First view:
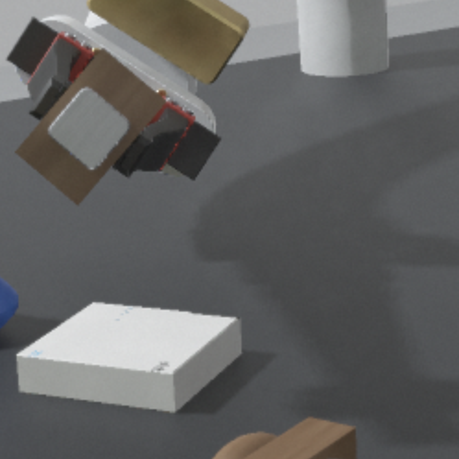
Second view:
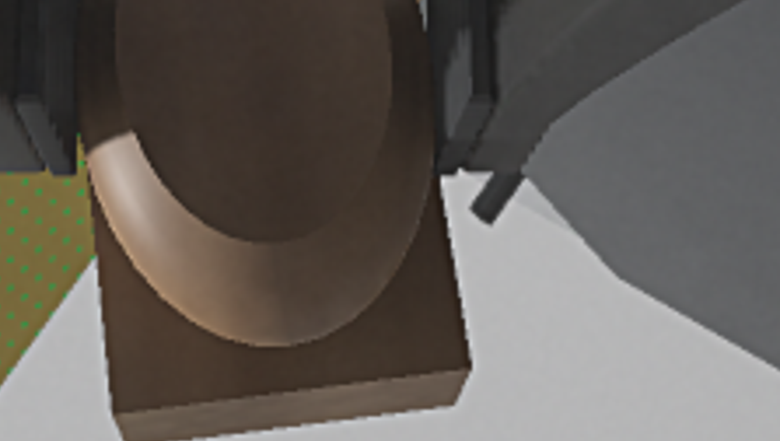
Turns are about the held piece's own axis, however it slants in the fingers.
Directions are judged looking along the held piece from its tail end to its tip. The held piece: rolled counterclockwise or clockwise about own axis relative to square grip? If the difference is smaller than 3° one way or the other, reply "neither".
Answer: counterclockwise

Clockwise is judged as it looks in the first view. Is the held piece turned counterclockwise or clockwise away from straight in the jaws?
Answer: clockwise

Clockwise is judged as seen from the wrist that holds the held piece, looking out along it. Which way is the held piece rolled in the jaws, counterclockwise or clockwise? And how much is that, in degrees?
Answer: counterclockwise, 7.3°

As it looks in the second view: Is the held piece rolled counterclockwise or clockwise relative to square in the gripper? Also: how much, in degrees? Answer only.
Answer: counterclockwise, 7.3°
